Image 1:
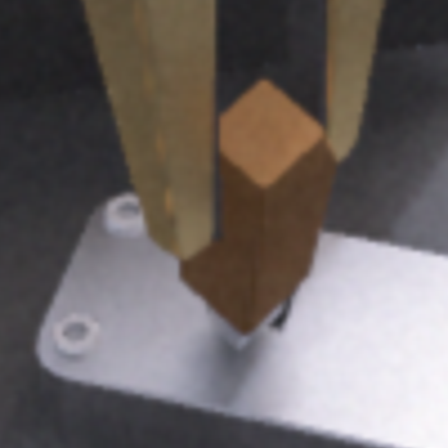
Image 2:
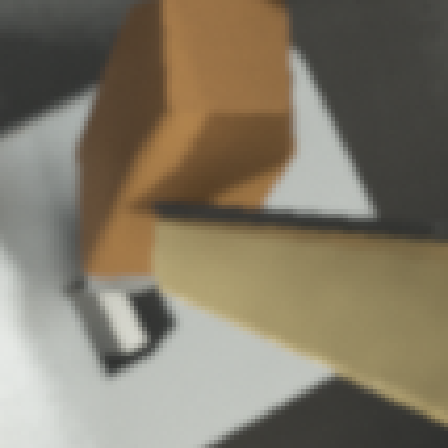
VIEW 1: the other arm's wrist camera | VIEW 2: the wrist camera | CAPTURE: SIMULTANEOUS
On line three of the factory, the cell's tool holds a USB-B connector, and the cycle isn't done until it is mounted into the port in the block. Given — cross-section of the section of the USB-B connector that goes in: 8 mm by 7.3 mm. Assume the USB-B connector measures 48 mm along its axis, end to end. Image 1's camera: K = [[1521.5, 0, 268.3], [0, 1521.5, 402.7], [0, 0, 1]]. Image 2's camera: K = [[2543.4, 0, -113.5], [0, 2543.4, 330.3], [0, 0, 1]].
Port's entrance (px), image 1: x=261, y=299
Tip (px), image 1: x=239, y=312
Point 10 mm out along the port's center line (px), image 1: x=262, y=248
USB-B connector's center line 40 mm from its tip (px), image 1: x=259, y=168
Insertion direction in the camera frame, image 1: [-0.02, 0.59, 0.81]
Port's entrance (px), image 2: x=124, y=313
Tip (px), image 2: x=126, y=248
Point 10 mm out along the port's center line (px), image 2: x=170, y=307
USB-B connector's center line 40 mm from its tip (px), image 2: x=207, y=90
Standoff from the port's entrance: 3.3 mm
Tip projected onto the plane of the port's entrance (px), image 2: x=111, y=251
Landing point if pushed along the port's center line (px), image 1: x=239, y=328
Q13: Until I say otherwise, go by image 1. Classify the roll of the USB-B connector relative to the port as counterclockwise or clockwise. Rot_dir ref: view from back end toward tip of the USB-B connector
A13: Clockwise
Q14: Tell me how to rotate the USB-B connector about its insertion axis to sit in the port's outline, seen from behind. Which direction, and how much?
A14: Counterclockwise, 28 degrees
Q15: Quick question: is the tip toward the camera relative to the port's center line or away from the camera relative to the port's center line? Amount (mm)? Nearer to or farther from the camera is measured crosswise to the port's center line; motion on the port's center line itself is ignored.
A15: Toward, 4.8 mm
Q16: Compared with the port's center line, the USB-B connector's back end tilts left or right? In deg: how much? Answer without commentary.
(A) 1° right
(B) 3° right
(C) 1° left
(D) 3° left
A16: B
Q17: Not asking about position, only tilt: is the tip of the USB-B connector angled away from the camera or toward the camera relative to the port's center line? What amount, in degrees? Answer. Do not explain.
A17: Away, 18°
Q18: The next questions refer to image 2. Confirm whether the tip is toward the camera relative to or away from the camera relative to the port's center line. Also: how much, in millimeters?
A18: Toward, 0.2 mm
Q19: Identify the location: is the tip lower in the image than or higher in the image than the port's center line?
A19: Higher
